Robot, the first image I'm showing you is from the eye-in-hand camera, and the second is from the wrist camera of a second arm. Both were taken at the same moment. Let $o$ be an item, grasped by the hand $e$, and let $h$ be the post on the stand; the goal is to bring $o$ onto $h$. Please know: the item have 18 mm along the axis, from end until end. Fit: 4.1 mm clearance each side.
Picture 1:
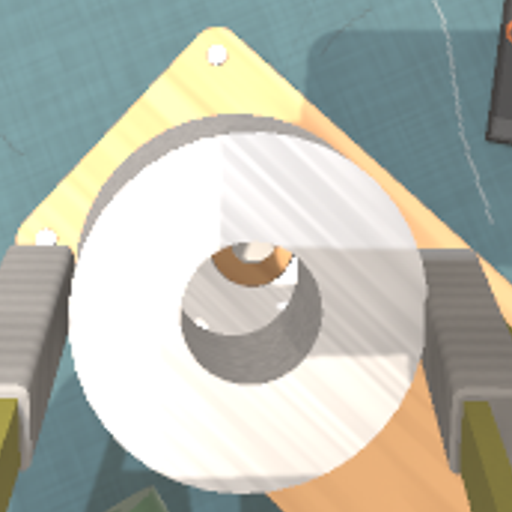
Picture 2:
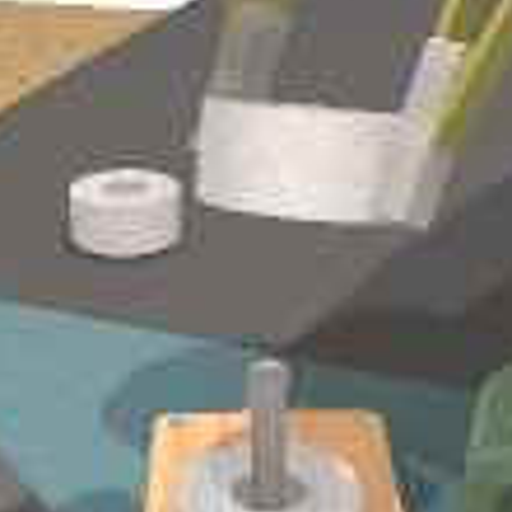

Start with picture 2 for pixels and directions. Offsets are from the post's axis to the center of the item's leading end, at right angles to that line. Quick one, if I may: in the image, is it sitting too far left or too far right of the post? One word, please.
right

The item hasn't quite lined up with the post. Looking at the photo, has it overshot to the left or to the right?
It has overshot to the right.

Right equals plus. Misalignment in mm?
6 mm

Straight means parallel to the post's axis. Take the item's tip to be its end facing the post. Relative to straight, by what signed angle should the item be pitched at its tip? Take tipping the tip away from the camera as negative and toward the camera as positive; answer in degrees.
-14°

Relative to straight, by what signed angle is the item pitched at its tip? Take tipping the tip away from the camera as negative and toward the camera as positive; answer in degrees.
+14°

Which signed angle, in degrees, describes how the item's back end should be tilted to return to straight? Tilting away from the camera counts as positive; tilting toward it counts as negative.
-14°

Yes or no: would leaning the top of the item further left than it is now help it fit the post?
yes

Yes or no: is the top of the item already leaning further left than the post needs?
no

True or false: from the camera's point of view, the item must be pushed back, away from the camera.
False
